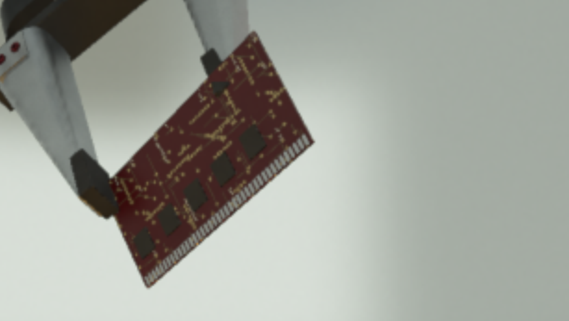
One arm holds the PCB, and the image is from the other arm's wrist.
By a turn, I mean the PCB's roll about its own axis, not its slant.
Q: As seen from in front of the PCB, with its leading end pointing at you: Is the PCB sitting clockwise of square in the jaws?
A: No

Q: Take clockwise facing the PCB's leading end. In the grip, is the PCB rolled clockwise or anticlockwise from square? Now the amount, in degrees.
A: Anticlockwise, 16 degrees
